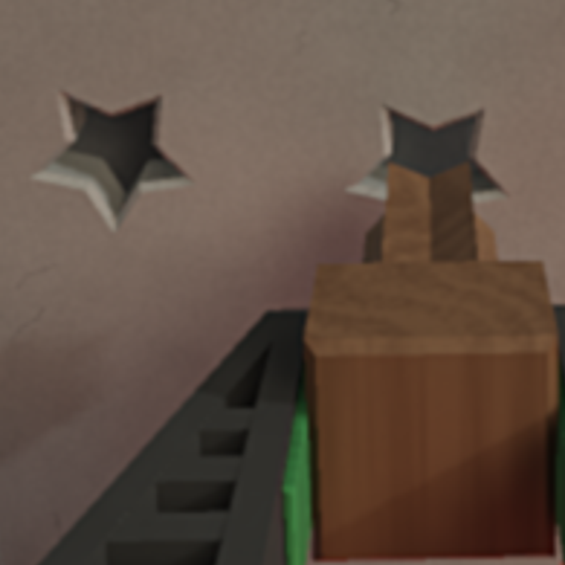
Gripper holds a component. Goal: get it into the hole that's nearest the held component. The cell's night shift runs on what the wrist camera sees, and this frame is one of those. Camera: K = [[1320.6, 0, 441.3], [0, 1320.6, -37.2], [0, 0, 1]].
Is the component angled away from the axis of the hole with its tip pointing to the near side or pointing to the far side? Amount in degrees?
Far side, 7 deg
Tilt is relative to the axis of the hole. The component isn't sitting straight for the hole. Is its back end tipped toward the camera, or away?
Toward
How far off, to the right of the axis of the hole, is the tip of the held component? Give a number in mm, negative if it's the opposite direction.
0.0
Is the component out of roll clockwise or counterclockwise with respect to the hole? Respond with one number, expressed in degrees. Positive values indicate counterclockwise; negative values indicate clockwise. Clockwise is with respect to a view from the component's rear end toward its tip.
4
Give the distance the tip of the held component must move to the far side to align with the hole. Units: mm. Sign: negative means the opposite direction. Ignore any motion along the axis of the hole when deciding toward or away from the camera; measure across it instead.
0.3
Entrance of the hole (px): [429, 169]
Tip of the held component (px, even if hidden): [429, 210]
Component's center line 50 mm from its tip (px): [432, 443]
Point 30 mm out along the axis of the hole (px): [429, 301]
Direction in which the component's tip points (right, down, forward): [-0.01, -0.22, 0.98]
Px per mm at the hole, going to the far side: 6.8
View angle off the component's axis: 23 deg
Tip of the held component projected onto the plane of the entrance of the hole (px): [429, 167]
